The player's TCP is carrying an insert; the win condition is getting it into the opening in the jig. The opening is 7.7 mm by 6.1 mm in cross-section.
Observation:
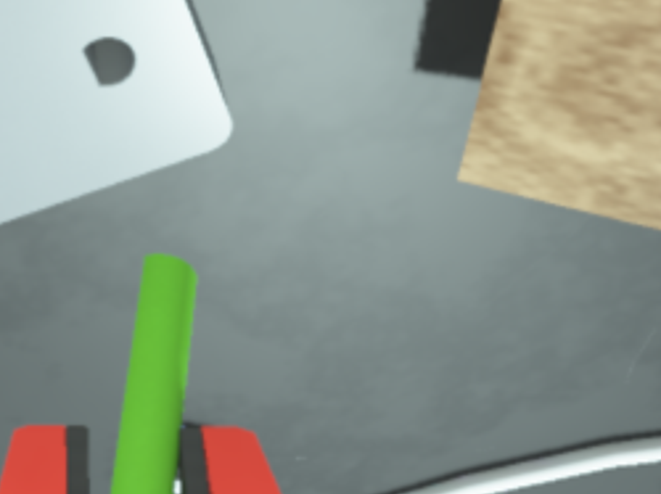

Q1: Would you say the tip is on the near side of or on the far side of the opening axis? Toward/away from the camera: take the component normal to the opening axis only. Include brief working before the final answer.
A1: Tip at (162, 276), opening at (106, 62)
Gap along the axis ≈ 39.9 mm
Pushed straight in, it lands at (128, 65)
Its miss has a component of 6.5 px to the far side
Scale that way ≈ 6.18 px/mm
Offset = 6.5 / 6.18 = 1.1 mm
Final answer: Far side

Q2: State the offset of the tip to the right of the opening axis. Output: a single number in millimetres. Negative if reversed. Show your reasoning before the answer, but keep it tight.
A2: Tip at (162, 276), opening at (106, 62)
Gap along the axis ≈ 39.9 mm
Pushed straight in, it lands at (128, 65)
Its miss has a component of 20.8 px right
Scale that way ≈ 7.47 px/mm
Offset = 20.8 / 7.47 = 2.8 mm
Final answer: +2.8

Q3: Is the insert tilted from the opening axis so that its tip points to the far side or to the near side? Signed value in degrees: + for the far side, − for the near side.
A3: -4

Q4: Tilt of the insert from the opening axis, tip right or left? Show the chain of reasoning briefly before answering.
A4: Tip at (162, 276)
20 mm back along its center line: (141, 434)
If it were straight, that would be at (186, 424)
The difference has a component of 45.6 px left
At about 10.42 px/mm, that's 45.6 / 10.42 = 4.4 mm
Its tail end leans asin(4.4 / 20) = 13° that way, so its tip points right
Final answer: Right

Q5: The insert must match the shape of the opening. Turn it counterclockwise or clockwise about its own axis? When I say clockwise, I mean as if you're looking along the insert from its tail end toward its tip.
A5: Counterclockwise

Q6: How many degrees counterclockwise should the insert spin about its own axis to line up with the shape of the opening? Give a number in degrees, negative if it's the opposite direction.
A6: +23
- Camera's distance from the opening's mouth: 14.9 cm
